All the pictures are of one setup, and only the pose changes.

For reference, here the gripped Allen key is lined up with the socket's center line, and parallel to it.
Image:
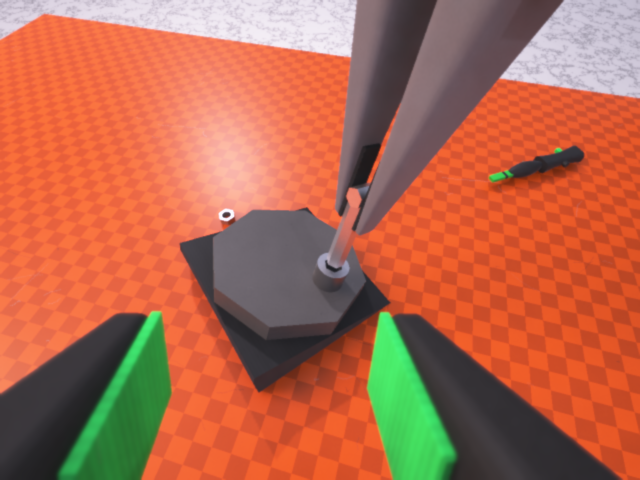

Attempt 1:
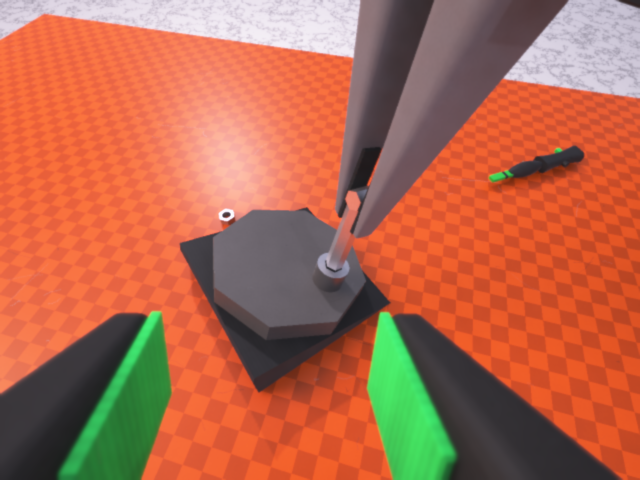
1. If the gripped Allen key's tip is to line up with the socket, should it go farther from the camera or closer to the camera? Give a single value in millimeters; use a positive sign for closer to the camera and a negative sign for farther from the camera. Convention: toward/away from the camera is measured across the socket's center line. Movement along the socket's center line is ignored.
0.0
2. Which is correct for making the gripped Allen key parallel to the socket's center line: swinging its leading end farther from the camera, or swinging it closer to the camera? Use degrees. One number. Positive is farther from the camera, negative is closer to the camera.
0
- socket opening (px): (333, 265)
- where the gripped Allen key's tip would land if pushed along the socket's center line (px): (333, 265)

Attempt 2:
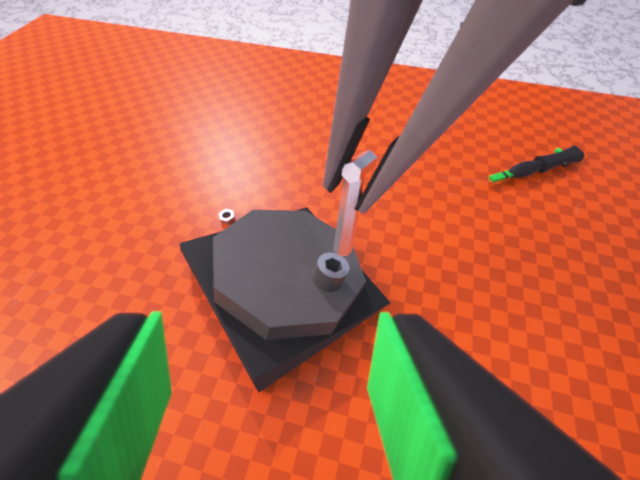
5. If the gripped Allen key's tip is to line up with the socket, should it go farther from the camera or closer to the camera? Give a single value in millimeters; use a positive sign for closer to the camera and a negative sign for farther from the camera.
2.2
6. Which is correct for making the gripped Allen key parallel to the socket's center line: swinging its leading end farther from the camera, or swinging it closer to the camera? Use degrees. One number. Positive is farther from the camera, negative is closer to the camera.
8
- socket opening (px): (333, 265)
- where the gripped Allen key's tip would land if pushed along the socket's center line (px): (337, 263)

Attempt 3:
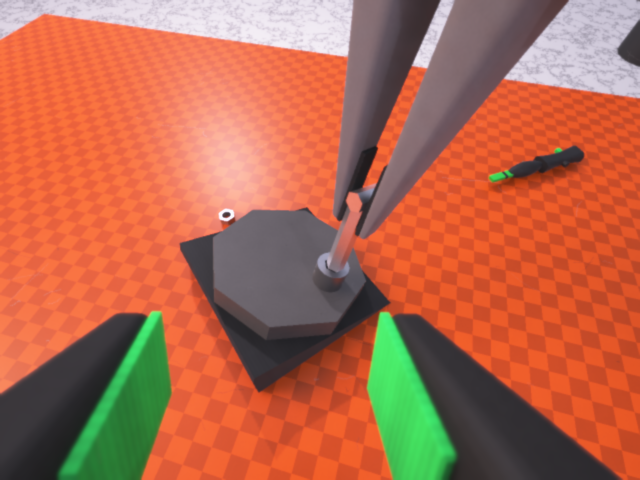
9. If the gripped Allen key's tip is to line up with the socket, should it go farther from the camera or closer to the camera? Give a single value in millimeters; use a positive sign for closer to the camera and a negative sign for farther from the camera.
-1.8
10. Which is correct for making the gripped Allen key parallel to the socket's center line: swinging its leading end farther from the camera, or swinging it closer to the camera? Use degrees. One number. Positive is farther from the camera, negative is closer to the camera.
0
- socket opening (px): (333, 265)
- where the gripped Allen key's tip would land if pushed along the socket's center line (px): (333, 267)
